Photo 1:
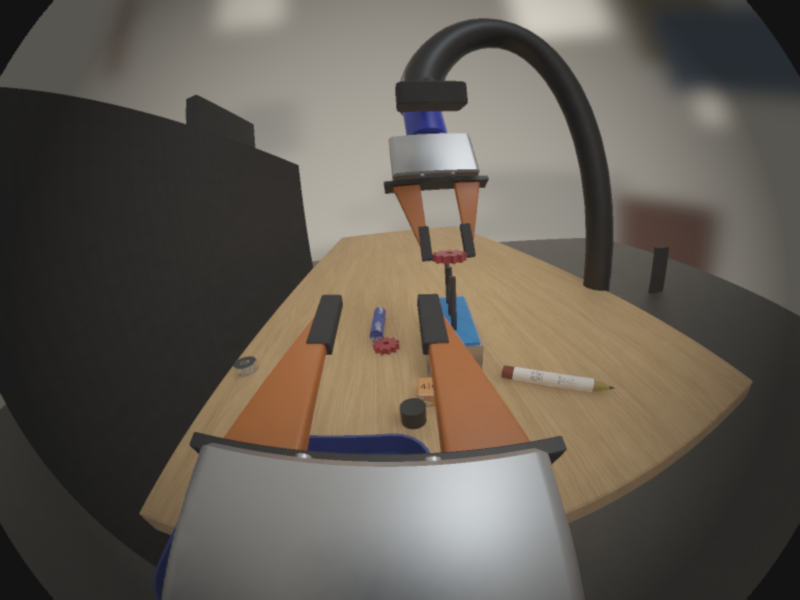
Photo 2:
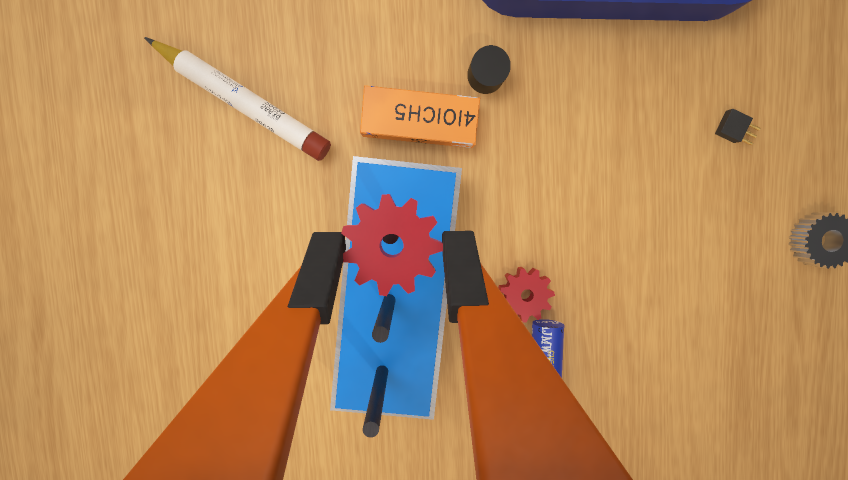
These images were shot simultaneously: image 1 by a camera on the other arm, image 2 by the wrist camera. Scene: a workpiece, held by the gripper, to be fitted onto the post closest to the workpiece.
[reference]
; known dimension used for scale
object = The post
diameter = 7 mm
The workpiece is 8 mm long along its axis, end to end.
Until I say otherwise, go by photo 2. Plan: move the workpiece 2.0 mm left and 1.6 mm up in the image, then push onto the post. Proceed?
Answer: Yes. It's already straight, so go ahead.
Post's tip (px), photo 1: (452, 276)
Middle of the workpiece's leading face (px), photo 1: (449, 260)
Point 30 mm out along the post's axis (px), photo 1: (451, 248)
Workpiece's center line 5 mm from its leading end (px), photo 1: (449, 255)
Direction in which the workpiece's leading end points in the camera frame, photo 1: [0.10, 0.93, 0.35]
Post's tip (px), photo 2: (390, 235)
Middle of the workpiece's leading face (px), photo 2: (392, 243)
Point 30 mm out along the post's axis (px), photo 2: (384, 242)
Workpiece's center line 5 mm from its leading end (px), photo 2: (392, 244)
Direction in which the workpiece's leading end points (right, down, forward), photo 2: [-0.02, -0.09, 1.00]
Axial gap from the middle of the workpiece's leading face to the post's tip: 17.3 mm
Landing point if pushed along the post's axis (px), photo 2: (395, 239)
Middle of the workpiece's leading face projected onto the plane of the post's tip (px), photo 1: (450, 276)
